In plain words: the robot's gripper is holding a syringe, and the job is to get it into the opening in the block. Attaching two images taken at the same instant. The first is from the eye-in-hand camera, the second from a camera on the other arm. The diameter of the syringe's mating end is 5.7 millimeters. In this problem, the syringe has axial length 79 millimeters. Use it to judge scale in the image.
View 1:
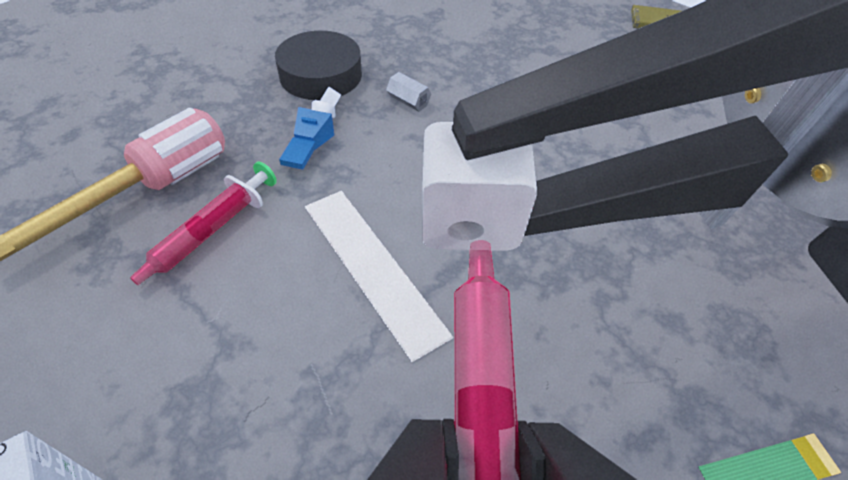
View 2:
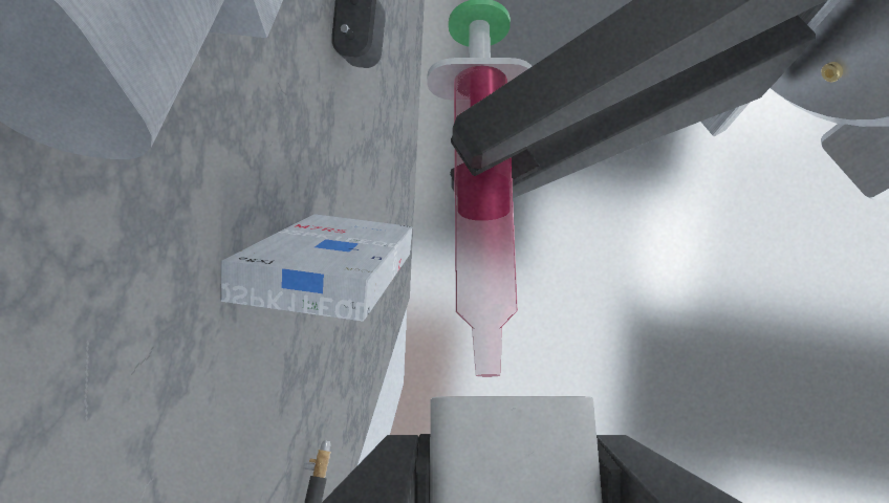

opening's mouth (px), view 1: (465, 231)
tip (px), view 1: (480, 245)
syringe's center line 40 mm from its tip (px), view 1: (486, 433)
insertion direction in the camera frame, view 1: [0.03, -0.86, 0.51]
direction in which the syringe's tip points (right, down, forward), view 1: [0.03, -0.86, 0.51]
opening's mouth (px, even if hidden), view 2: (479, 402)
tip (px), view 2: (488, 375)
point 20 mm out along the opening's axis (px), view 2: (477, 296)
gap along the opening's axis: 4.5 mm
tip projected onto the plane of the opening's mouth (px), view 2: (488, 401)
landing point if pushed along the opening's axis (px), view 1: (479, 227)
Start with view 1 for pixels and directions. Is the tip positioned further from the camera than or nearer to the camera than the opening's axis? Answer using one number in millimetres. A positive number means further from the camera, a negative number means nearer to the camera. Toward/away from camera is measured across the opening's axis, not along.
-1.2
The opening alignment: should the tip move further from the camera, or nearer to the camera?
further
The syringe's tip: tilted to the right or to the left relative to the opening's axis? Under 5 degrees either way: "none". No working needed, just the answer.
none
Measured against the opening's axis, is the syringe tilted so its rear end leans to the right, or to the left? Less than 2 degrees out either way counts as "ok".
ok
